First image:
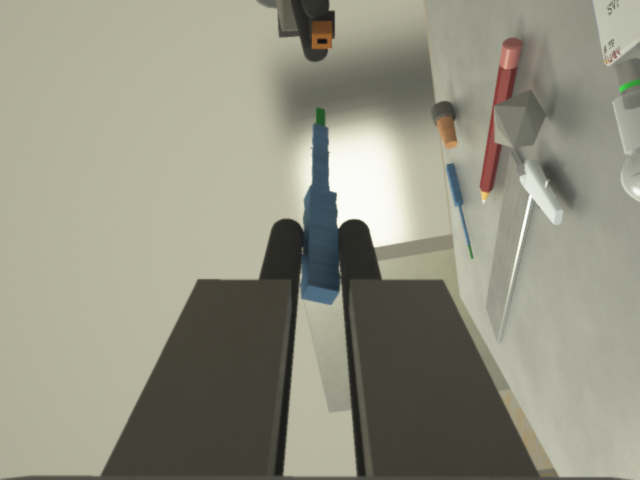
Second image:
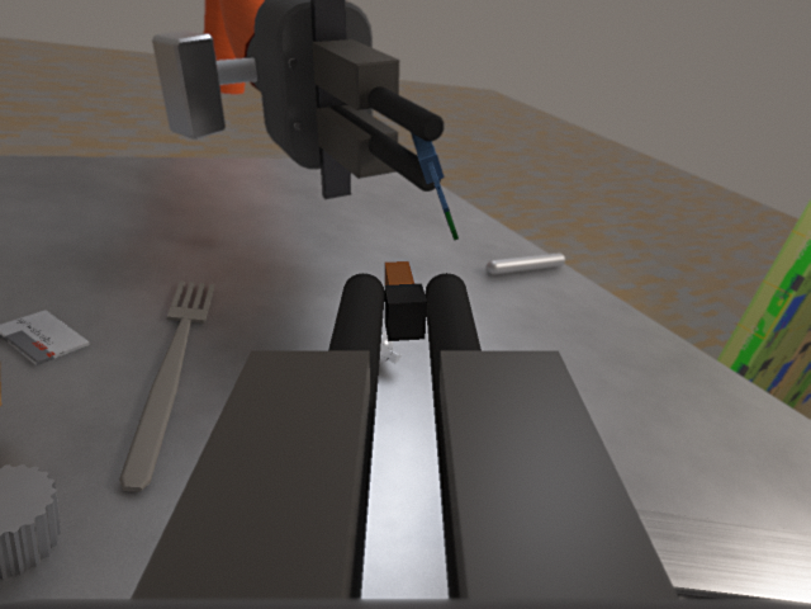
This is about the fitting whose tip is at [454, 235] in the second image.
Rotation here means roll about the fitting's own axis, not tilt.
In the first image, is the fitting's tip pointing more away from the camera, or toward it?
Away
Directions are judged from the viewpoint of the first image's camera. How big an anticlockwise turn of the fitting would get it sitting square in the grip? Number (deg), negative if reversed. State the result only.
+19.7
